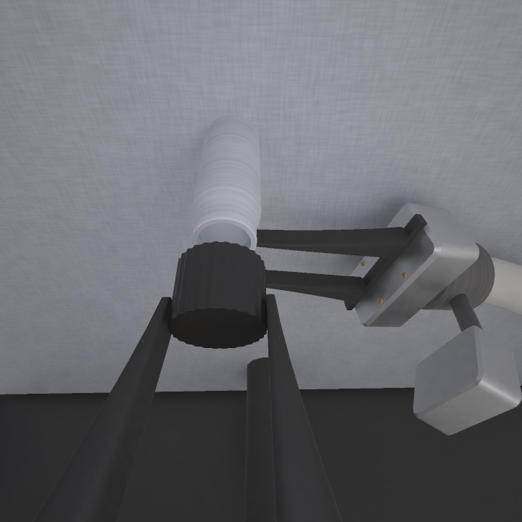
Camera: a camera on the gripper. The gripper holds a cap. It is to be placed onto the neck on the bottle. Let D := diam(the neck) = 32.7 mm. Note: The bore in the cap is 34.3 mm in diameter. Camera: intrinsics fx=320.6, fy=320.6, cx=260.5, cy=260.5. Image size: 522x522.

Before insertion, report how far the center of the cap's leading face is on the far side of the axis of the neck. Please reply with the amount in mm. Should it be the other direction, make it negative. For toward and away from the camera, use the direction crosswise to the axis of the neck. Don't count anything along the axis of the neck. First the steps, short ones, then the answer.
Leading end at [221, 268], neck at [224, 242]
Gap along the axis ≈ 18.2 mm
Pushed straight on, it lands at [224, 240]
Its miss has a component of 2.0 px nearer to the camera
Scale that way ≈ 1.41 px/mm
Offset = 2.0 / 1.41 = 1.4 mm
=> -1.4
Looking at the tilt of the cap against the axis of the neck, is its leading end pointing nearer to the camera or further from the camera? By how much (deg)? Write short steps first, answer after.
If it were straight, the cap would be seen about 50° from end-on
It's seen about 56° from end-on
Its back end leans 56 - 50 = 6° further from the camera, so its leading end points nearer to the camera
=> 6° nearer
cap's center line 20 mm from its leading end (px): [219, 307]
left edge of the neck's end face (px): [192, 240]
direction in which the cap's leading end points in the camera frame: [-0.02, -0.81, 0.59]
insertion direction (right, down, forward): [-0.02, -0.75, 0.66]
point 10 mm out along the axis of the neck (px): [223, 257]
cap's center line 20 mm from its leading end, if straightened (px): [219, 305]
